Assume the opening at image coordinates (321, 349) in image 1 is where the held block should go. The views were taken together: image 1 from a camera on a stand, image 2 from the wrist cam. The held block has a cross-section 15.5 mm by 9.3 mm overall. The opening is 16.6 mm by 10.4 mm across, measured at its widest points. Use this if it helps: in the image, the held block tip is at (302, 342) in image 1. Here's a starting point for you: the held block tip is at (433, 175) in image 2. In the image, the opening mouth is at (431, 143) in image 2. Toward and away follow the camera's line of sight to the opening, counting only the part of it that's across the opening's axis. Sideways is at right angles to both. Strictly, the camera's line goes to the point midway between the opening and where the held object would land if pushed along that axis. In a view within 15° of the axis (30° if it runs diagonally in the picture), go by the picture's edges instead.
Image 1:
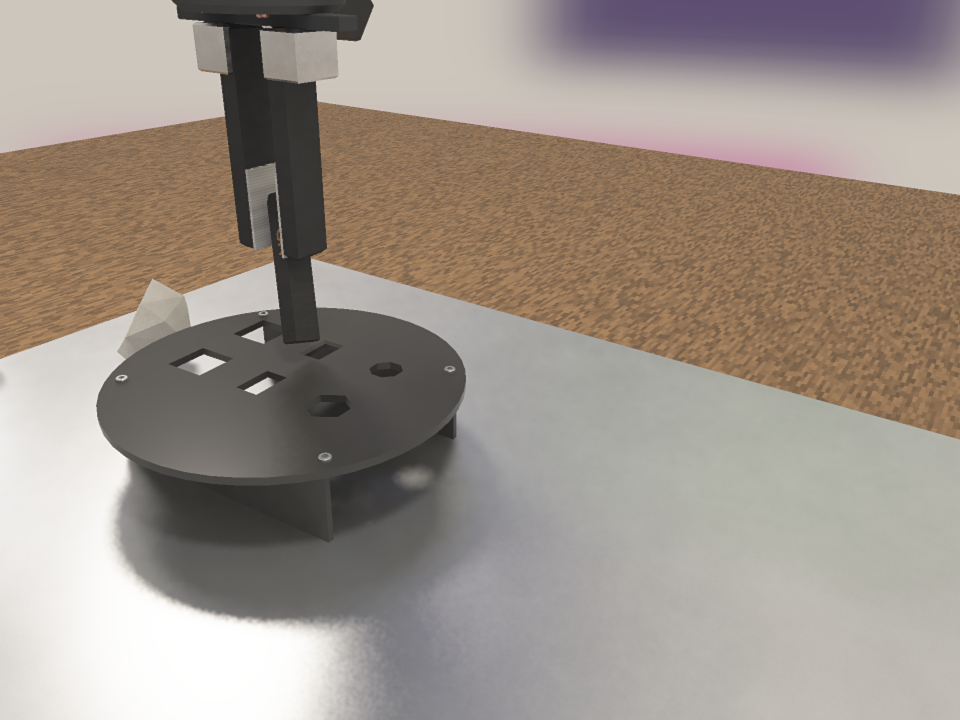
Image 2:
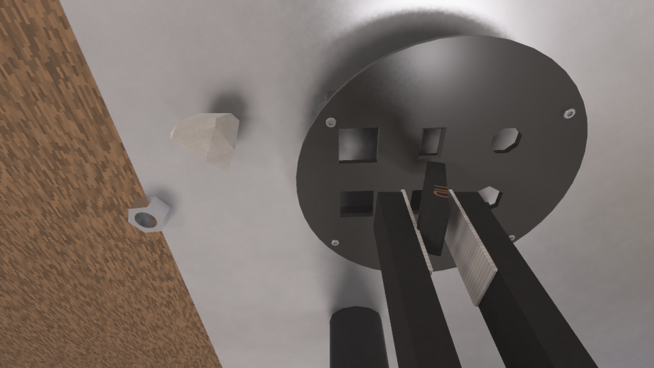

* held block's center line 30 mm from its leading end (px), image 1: (295, 281)
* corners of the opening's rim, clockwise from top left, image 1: (303, 353), (324, 341), (340, 346), (318, 358)
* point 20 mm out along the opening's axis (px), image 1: (319, 313)
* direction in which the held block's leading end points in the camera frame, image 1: [0.11, 0.99, 0.02]
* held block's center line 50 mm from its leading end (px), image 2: (431, 208)
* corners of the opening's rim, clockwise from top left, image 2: (424, 130), (444, 129), (438, 156), (420, 156)
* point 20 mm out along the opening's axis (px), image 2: (443, 162)
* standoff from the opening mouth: 10 mm
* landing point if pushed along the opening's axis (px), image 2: (428, 165)
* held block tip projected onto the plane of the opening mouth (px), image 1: (303, 360)

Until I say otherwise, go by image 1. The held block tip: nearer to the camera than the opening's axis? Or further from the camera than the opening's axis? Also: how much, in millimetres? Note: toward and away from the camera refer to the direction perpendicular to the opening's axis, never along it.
nearer, 11 mm

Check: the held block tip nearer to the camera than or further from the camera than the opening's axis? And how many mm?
nearer, 11 mm

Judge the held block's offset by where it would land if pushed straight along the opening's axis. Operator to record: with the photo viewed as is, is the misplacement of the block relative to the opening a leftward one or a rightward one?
Leftward

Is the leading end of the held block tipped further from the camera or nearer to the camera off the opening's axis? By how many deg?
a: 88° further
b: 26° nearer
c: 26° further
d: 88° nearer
b

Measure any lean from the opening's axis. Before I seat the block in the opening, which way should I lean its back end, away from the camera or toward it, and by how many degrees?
Toward the camera, by 26 degrees.

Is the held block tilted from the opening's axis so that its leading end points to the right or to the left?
right

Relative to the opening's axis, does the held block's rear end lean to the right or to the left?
left
